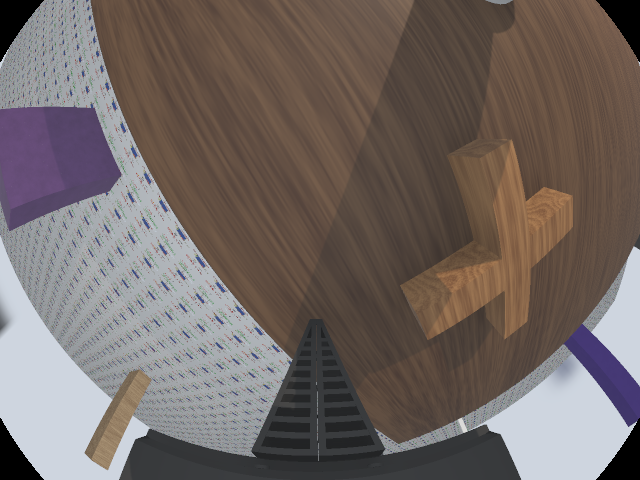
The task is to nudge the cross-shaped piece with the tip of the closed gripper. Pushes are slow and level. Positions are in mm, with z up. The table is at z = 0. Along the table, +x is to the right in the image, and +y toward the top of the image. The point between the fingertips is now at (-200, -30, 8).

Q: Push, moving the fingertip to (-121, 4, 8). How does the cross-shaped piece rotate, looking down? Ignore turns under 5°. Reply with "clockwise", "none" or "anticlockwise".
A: none
